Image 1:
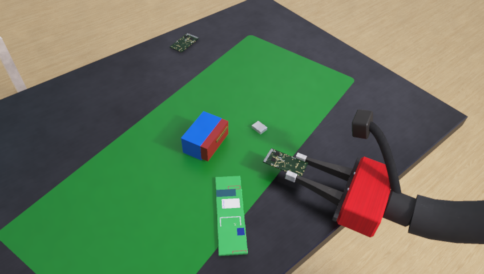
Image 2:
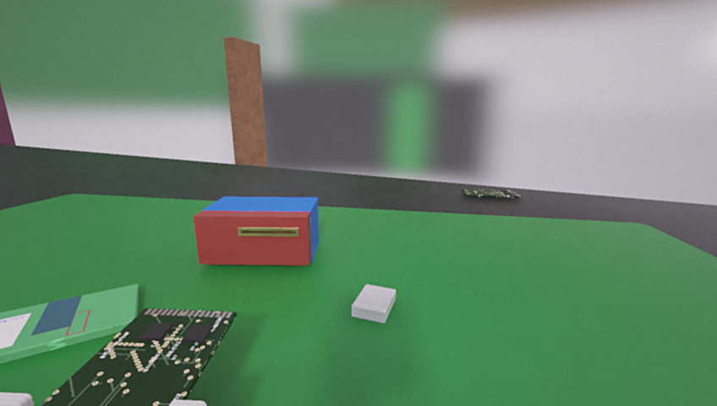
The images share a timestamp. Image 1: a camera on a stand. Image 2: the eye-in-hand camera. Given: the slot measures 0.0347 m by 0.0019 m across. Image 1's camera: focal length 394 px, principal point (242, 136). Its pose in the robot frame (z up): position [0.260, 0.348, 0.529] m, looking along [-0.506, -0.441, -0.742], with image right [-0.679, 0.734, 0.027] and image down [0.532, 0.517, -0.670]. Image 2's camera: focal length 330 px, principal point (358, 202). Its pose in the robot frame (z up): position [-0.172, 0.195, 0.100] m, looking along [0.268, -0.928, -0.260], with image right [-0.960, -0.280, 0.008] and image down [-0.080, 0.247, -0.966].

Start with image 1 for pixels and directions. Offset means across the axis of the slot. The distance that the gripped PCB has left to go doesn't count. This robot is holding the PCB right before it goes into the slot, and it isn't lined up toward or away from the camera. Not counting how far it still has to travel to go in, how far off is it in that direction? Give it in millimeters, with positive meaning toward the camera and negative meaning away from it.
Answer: +3.3 mm
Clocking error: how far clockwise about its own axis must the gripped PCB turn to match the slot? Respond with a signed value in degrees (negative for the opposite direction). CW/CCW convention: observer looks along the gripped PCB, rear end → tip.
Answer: -2
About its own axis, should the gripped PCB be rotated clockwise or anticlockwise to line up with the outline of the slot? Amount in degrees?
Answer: 2° anticlockwise
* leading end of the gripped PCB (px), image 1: (267, 155)
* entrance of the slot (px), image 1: (222, 134)
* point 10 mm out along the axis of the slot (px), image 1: (227, 136)
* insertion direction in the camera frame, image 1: [-0.89, -0.35, 0.29]
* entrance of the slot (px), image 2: (268, 232)
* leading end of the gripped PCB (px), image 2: (191, 311)
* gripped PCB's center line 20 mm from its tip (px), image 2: (160, 348)
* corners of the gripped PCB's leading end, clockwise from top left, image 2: (145, 307), (236, 311), (236, 315), (146, 311)
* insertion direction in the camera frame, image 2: [0.01, -0.26, 0.97]
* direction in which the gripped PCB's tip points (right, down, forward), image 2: [0.01, -0.27, 0.96]
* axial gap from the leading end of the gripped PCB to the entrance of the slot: 87.2 mm
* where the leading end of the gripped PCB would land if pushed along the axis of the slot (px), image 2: (259, 232)
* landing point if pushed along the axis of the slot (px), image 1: (220, 136)
